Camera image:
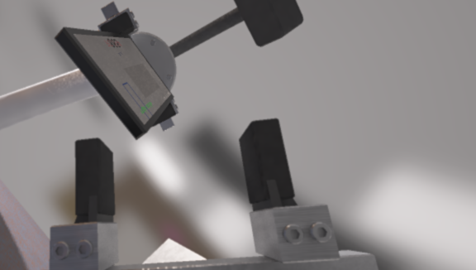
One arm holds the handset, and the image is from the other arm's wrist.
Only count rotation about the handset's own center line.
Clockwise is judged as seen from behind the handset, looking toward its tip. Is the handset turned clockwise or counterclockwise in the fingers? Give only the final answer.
clockwise
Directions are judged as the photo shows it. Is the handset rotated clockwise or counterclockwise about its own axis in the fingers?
counterclockwise
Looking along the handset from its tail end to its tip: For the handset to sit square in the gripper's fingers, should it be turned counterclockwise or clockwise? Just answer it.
counterclockwise
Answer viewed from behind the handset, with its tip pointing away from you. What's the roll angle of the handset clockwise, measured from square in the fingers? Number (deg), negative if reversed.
11.9
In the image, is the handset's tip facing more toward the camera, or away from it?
toward
